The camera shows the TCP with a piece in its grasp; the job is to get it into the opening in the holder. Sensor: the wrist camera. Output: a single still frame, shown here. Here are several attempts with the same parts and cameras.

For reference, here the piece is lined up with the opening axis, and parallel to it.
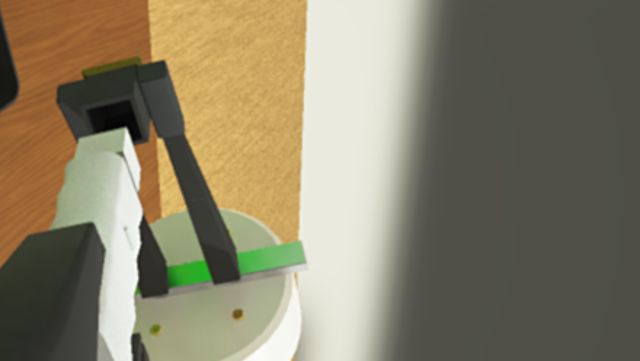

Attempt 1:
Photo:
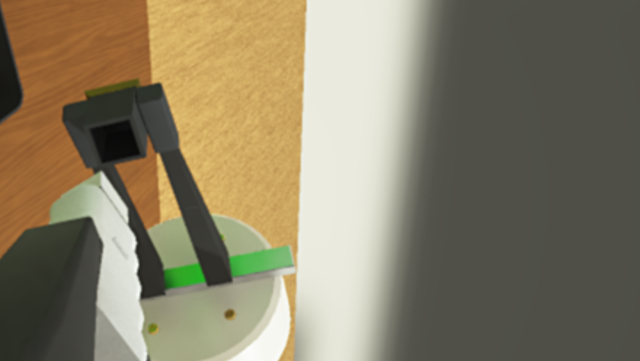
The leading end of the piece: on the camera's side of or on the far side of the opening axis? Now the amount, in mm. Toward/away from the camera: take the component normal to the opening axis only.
Far side, 1 mm
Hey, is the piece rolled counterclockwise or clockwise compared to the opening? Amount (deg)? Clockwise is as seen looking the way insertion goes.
Counterclockwise, 16 deg
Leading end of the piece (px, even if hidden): (94, 200)

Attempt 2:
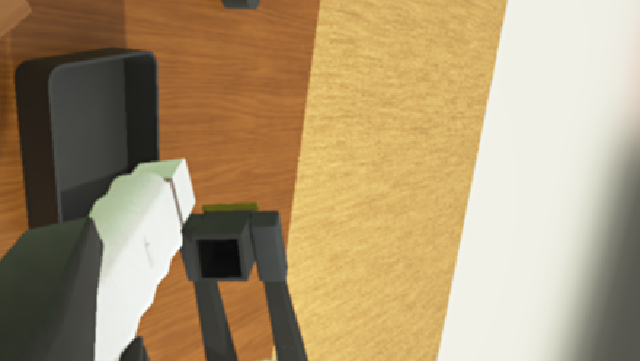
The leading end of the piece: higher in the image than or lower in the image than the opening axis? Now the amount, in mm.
Higher, 31 mm
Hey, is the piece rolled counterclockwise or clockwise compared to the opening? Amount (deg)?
Counterclockwise, 3 deg
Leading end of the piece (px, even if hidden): (168, 182)
